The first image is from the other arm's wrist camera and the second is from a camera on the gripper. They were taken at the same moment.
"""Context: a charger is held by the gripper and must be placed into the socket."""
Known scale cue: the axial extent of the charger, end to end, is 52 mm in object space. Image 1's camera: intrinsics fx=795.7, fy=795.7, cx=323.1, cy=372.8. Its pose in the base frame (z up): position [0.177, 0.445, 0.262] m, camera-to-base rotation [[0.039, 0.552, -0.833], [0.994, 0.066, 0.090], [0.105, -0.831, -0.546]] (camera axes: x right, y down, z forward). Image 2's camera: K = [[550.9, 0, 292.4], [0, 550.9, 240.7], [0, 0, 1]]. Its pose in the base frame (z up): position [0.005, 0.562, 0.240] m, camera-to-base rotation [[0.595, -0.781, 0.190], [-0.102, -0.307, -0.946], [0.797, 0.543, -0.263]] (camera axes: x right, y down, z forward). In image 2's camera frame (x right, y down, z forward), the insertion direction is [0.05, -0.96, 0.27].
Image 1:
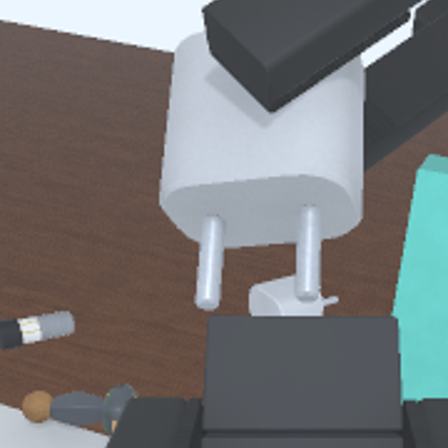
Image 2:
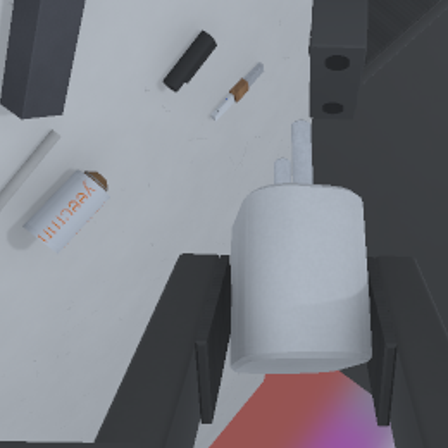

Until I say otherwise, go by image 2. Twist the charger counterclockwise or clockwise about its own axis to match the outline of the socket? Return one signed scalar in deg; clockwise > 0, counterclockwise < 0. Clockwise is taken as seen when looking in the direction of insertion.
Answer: -15
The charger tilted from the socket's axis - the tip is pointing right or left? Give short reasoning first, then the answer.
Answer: Tip at [291, 143]
50 mm back along its center line: [296, 355]
If it were straight, that would be at [278, 356]
The difference has a component of 17.7 px right
At about 4.69 px/mm, that's 17.7 / 4.69 = 3.8 mm
Its back end leans asin(3.8 / 50) = 4° that way, so its tip points left
=> left
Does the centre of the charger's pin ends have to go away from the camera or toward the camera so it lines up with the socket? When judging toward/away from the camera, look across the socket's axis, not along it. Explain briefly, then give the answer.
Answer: Image 2: tip at [291, 143], socket at [334, 87]
Image 1: tip at [256, 302], socket at [303, 330]
Let g be the gap along the axis, d the offset away from image 2's camera, and s the offset to the right in image 2
s ≈ -9.6 mm
In image 2 it looks 13.1 mm out along the axis: 0.85 g + 0.52 d + 0.02 s = 13.1
In image 1 it looks -8.6 mm across the axis (right is positive): -1.0 d - 0.01 s = -8.6
Solving: g = 10.3 mm, d = 8.7 mm
=> toward
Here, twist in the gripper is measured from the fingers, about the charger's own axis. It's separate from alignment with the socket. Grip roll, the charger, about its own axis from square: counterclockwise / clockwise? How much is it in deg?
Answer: clockwise, 14°
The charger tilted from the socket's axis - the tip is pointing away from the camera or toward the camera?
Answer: away
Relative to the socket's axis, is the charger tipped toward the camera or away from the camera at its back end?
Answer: toward
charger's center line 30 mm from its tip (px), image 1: [264, 160]
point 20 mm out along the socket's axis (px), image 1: [303, 228]
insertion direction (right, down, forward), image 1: [0.01, 0.92, -0.39]
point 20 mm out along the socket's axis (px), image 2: [332, 168]
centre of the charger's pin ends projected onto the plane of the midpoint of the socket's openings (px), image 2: [293, 105]
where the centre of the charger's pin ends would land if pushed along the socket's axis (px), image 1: [254, 354]
